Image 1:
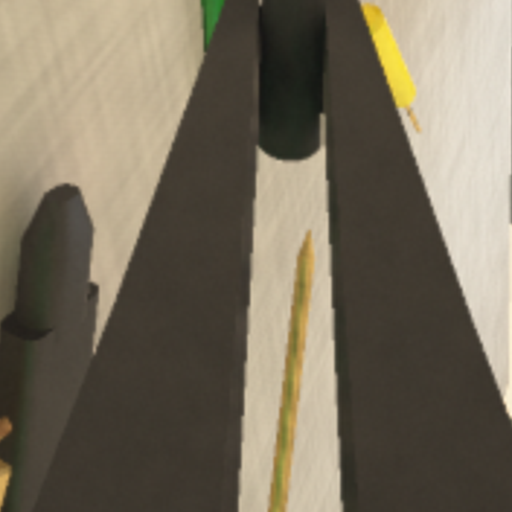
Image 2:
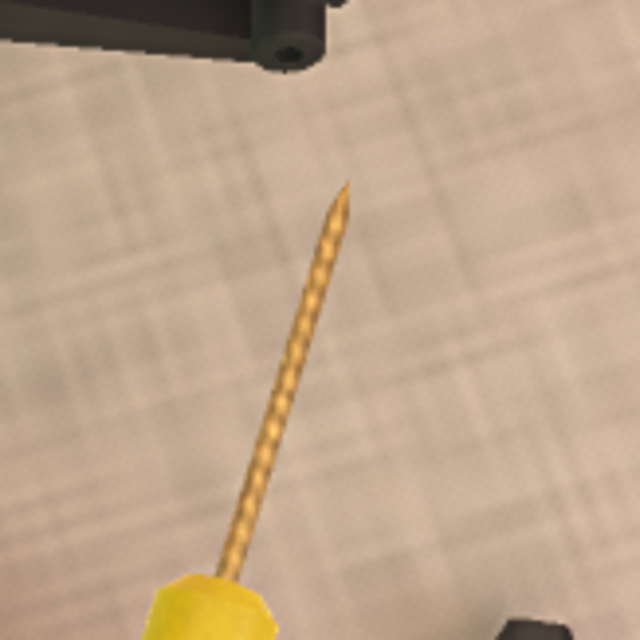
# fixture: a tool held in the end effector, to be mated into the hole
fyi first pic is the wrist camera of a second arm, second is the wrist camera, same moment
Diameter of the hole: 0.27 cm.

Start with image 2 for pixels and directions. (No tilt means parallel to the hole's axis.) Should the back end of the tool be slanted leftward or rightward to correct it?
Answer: It should be slanted rightward.

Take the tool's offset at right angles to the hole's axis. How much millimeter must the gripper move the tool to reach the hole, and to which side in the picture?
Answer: 5.2 mm to the left

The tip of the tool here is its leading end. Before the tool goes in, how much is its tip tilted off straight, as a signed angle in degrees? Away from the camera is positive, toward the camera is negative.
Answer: +4.1°

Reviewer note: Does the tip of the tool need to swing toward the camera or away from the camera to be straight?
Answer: The tip needs to swing 4.1° toward the camera.
